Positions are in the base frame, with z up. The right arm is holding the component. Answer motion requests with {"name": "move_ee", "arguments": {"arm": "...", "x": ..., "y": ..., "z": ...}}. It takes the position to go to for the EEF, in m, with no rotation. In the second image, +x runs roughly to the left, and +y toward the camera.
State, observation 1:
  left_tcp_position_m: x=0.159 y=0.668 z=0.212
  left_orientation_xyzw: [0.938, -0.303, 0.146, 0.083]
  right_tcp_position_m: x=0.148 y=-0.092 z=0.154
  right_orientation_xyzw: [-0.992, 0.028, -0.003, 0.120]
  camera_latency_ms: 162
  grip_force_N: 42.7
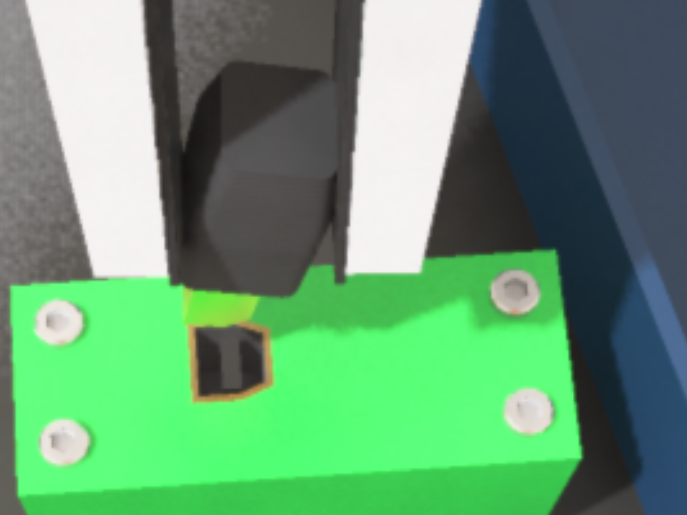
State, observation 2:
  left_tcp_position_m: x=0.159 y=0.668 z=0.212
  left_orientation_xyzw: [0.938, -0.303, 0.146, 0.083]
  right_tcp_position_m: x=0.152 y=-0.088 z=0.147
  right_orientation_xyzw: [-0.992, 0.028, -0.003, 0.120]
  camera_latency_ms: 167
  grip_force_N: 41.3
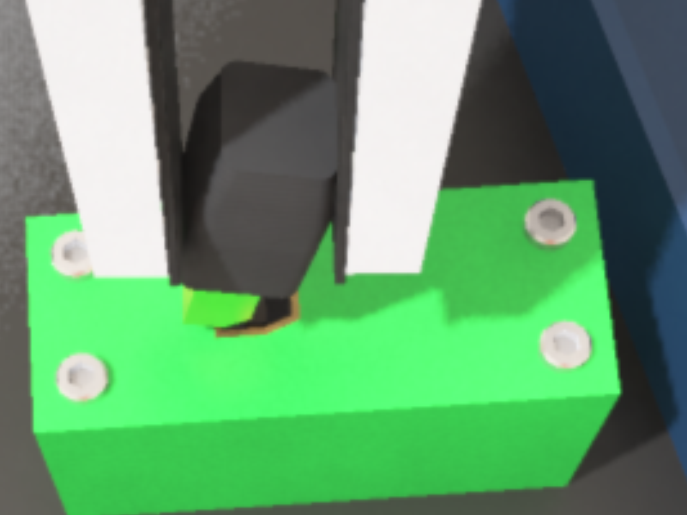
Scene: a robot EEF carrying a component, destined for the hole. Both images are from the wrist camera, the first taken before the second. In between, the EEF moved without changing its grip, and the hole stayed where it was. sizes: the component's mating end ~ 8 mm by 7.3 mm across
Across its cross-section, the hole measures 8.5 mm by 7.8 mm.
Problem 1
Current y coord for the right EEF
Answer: -0.088

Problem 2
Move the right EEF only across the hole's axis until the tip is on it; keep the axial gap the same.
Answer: {"name": "move_ee", "arguments": {"arm": "right", "x": 0.148, "y": -0.089, "z": 0.147}}

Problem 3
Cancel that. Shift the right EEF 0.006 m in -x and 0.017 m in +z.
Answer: {"name": "move_ee", "arguments": {"arm": "right", "x": 0.146, "y": -0.088, "z": 0.164}}

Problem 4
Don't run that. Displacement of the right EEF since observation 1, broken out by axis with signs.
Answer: x=0.004 y=0.004 z=-0.007
